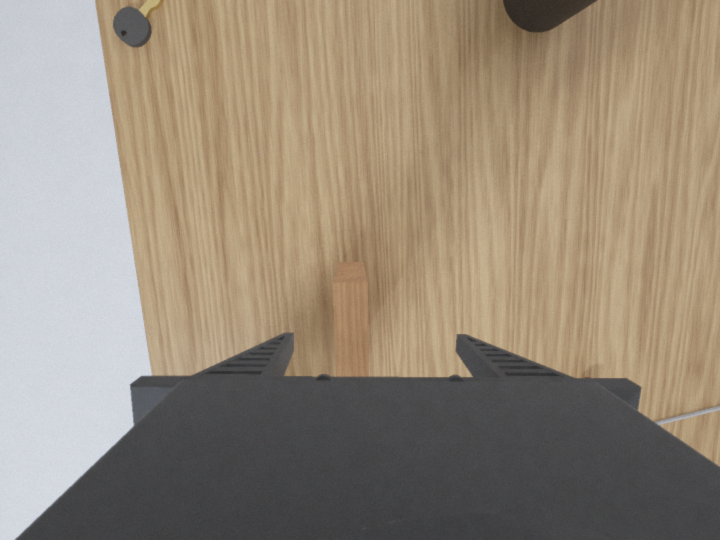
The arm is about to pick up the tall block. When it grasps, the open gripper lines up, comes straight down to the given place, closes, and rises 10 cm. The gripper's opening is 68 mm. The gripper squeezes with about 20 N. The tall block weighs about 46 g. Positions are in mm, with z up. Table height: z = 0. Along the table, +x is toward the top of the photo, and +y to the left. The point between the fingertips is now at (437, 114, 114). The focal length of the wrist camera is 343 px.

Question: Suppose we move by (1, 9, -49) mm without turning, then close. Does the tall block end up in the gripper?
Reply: Yes

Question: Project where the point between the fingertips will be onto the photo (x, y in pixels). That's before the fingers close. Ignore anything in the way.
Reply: (352, 309)

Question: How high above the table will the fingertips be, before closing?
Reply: 65 mm

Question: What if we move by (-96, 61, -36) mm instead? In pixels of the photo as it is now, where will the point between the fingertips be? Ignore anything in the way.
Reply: (261, 482)

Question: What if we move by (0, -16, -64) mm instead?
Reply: (394, 303)
